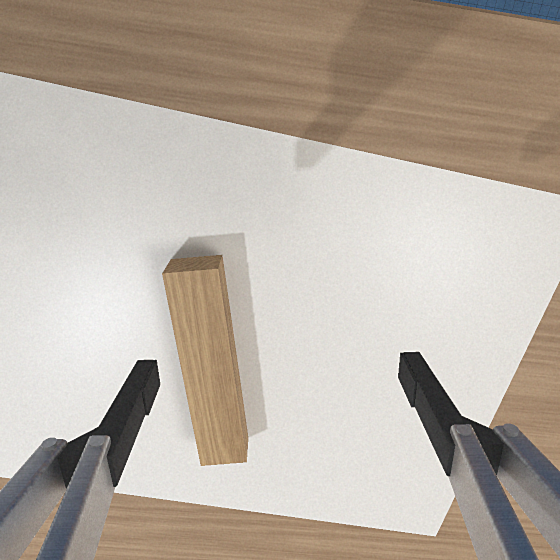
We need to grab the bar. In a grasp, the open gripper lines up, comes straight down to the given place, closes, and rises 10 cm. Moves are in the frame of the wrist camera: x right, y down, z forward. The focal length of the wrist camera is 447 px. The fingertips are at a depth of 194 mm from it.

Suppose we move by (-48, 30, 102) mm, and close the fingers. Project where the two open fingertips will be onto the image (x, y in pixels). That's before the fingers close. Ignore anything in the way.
(127, 386) and (285, 381)

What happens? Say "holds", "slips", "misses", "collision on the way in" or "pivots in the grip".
misses

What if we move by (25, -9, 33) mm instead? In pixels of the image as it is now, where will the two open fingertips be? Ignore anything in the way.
(225, 340) and (430, 334)

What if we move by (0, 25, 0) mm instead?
(158, 429) and (398, 422)

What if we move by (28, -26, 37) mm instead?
(231, 306) and (432, 300)

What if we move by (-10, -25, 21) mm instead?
(150, 310) and (366, 304)

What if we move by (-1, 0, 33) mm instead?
(174, 358) and (378, 352)

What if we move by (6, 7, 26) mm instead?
(185, 375) and (397, 369)

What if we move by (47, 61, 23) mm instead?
(269, 487) and (483, 480)

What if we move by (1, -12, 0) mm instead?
(160, 343) and (400, 336)
